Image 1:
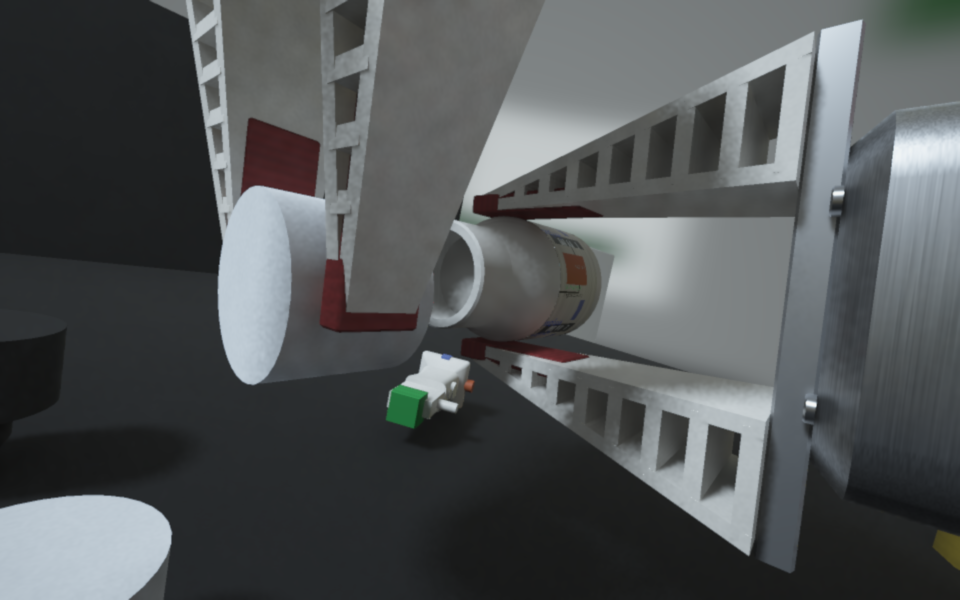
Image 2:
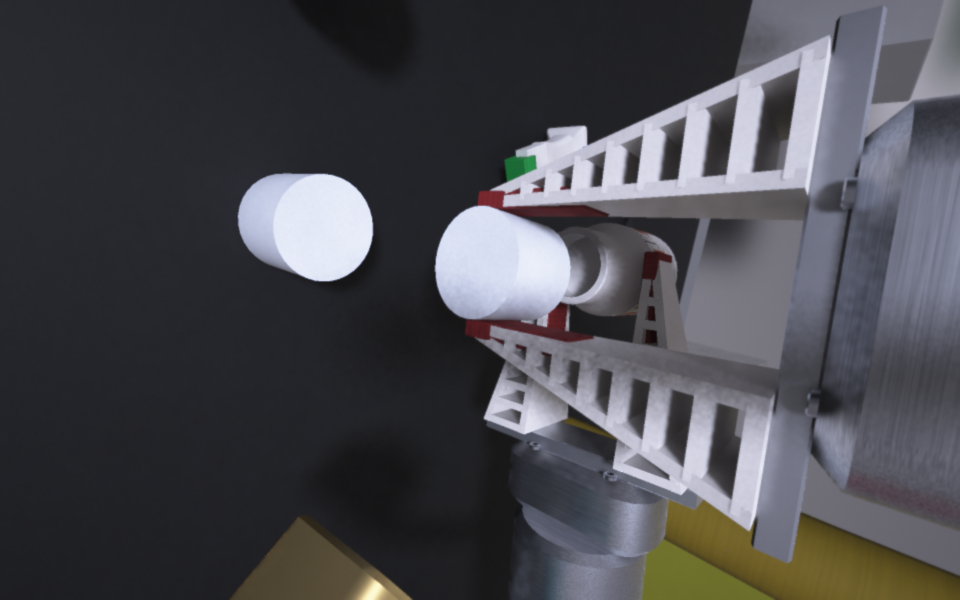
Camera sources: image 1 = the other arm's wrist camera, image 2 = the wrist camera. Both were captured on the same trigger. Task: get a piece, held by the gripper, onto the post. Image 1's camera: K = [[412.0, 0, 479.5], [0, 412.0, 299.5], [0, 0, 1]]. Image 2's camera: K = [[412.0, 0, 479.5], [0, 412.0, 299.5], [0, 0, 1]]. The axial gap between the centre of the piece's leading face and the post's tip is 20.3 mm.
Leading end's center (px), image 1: (384, 291)
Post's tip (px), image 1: (440, 274)
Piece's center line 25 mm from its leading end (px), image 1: (261, 285)
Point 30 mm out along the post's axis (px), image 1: (335, 265)
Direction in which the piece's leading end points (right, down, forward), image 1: [0.67, 0.02, 0.74]
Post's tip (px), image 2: (571, 265)
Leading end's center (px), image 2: (527, 272)
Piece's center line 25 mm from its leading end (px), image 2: (478, 263)
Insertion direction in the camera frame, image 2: [0.68, 0.00, 0.74]
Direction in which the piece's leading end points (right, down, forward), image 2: [0.67, 0.05, 0.74]
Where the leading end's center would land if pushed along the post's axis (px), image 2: (559, 275)
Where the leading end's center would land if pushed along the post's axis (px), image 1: (449, 293)
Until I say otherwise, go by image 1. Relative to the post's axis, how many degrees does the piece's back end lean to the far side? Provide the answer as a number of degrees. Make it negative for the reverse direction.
3
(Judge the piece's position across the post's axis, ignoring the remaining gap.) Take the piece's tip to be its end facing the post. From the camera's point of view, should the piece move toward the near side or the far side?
Toward the far side.
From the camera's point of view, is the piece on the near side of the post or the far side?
The near side.
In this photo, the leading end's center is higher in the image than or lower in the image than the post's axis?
Lower
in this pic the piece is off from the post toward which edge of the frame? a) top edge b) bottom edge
b
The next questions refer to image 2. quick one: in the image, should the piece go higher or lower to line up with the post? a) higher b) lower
a
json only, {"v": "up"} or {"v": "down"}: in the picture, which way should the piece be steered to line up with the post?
{"v": "up"}
